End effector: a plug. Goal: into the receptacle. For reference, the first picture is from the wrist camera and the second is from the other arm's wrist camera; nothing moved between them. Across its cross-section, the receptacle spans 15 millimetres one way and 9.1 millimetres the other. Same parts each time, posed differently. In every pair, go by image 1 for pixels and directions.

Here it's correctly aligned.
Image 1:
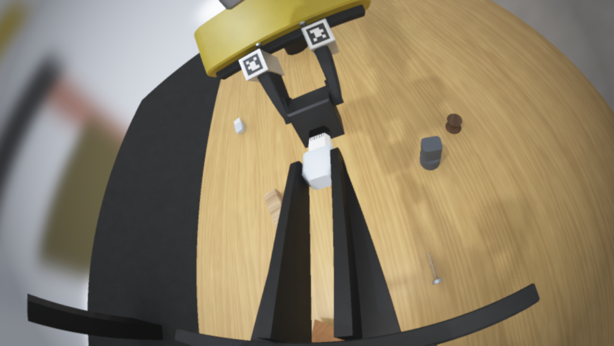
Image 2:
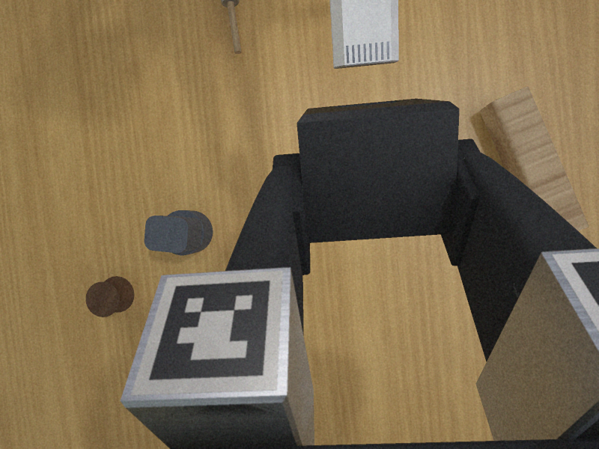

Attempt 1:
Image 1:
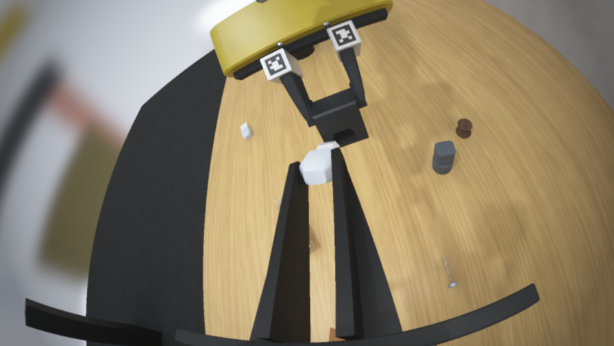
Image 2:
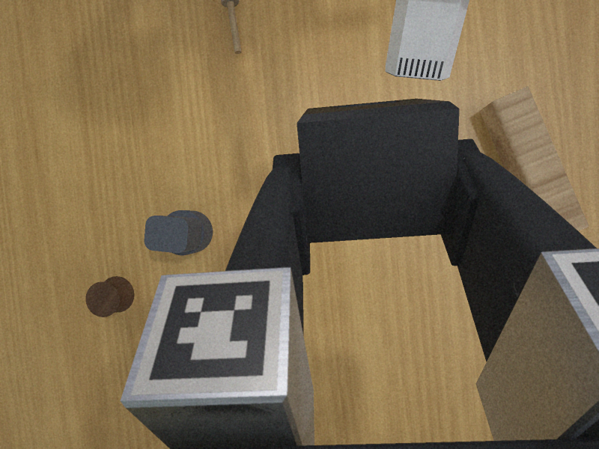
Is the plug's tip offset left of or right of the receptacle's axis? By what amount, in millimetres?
11.0 mm left
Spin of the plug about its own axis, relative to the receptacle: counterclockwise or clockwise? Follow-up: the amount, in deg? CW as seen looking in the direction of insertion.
8 deg clockwise
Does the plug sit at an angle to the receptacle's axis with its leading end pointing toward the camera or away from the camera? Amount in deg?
13 deg away
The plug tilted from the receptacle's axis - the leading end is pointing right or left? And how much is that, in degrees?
12 deg right
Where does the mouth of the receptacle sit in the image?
(344, 136)

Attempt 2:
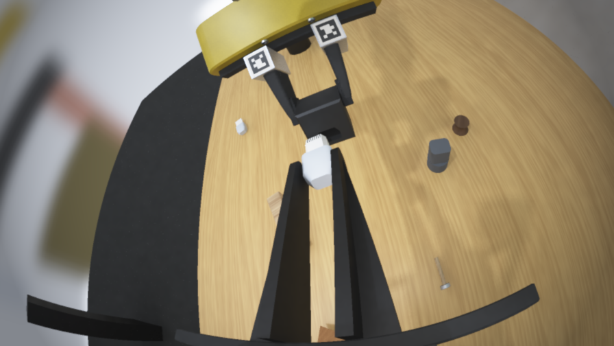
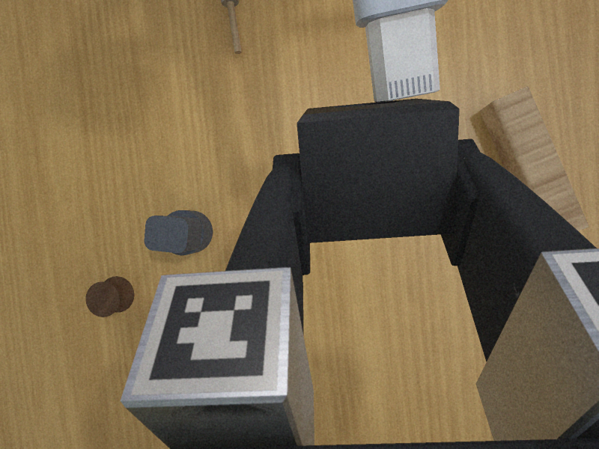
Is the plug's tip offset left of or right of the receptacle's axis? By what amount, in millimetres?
8.6 mm left
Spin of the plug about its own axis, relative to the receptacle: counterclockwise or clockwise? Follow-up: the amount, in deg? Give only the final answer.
0 deg
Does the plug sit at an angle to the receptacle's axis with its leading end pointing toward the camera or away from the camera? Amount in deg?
2 deg away
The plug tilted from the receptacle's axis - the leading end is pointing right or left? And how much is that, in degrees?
5 deg left
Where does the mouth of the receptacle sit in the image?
(329, 135)

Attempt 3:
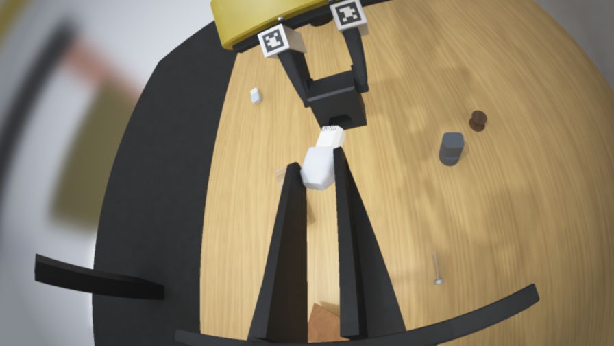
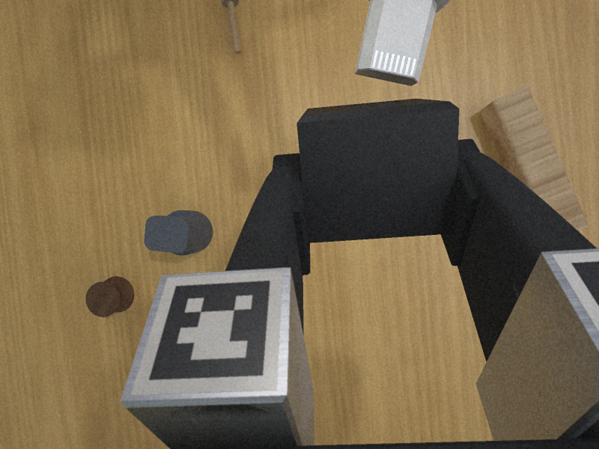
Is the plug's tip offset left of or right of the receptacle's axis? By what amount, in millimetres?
4.1 mm left
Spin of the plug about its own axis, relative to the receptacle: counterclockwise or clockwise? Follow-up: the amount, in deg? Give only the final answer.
3 deg counterclockwise
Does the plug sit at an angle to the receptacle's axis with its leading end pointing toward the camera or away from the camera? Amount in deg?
14 deg toward
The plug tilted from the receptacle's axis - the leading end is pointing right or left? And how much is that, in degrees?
12 deg right
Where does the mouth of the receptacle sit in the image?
(340, 121)

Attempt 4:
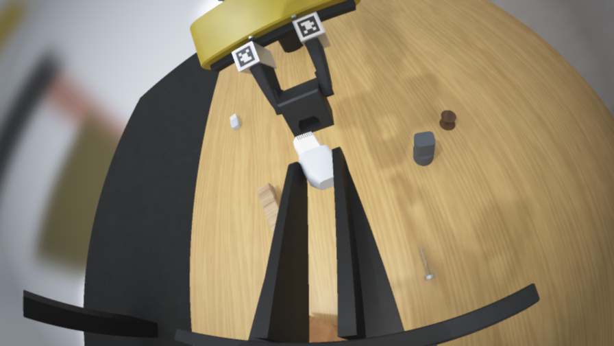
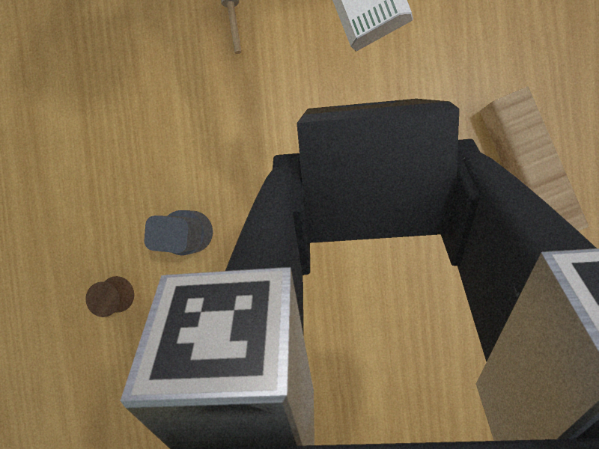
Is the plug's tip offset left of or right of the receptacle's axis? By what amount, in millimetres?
2.8 mm left
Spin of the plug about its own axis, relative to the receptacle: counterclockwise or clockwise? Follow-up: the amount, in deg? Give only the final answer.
15 deg clockwise
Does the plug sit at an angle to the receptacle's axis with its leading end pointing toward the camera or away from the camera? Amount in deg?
5 deg toward
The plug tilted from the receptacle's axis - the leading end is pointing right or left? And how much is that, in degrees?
22 deg left
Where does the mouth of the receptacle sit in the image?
(309, 123)
